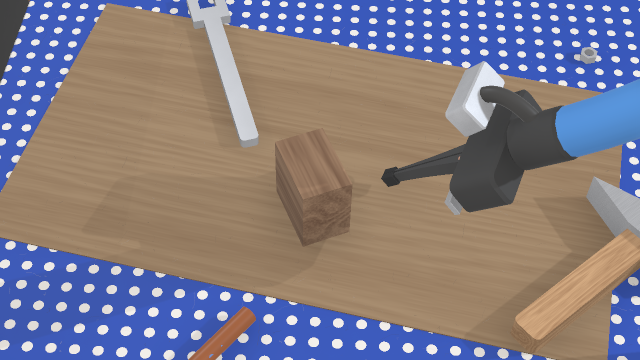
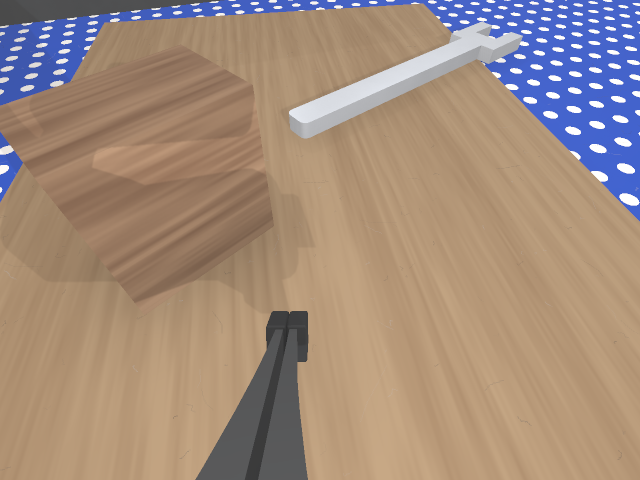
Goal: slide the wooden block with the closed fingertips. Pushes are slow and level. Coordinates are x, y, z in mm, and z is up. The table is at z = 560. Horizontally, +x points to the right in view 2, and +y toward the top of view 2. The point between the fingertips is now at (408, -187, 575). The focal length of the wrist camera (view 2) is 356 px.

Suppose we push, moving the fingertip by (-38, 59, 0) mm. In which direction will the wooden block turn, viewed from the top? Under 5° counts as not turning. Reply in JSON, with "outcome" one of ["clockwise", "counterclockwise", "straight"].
{"outcome": "counterclockwise"}

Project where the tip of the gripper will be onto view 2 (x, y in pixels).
(214, 207)

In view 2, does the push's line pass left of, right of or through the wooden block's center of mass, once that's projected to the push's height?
Right of it

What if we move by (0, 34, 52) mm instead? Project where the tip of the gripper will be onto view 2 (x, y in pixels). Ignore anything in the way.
(284, 145)
